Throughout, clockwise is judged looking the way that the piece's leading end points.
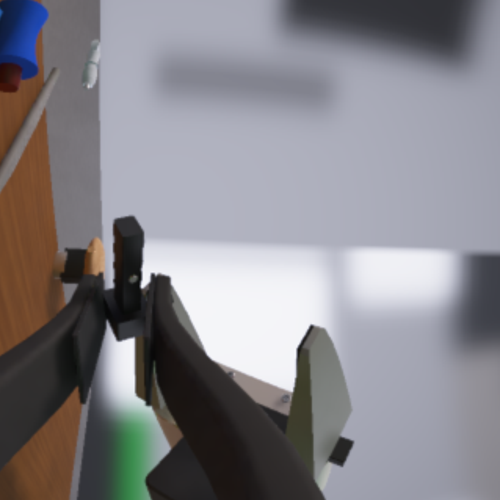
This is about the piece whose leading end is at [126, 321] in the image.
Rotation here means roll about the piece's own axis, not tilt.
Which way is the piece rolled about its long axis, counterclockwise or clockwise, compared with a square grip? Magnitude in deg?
counterclockwise, 24°
